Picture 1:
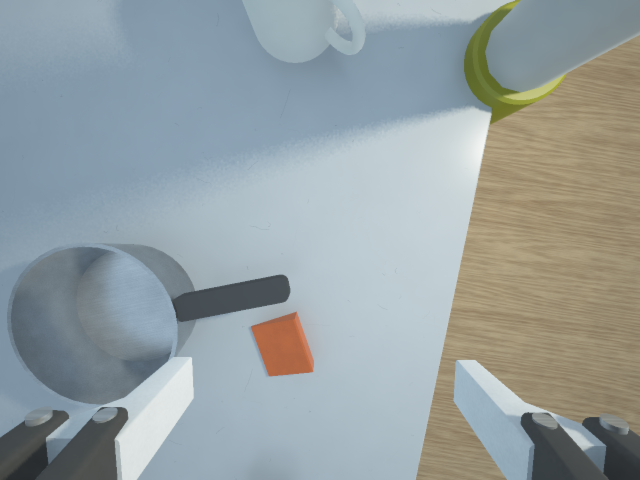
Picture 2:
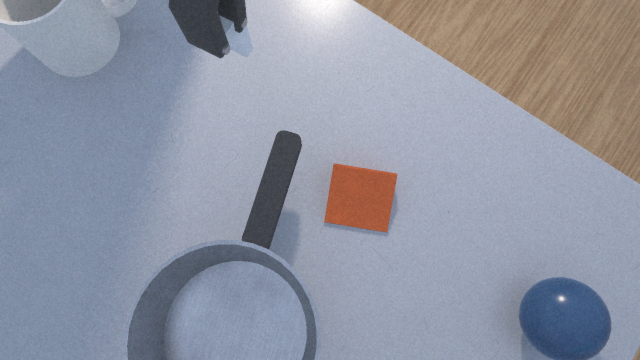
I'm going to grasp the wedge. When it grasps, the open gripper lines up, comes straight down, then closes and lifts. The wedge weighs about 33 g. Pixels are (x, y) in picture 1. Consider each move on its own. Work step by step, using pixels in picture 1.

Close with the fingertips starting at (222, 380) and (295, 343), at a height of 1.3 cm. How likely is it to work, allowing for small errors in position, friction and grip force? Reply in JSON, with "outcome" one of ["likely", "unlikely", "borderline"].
Way in: a finger hits the wedge at (303, 350).
Answer: {"outcome": "unlikely"}

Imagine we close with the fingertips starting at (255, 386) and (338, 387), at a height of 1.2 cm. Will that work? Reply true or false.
Way in: clear.
Between the pads: nothing. They close 0.7 cm to the side of it.
Answer: false
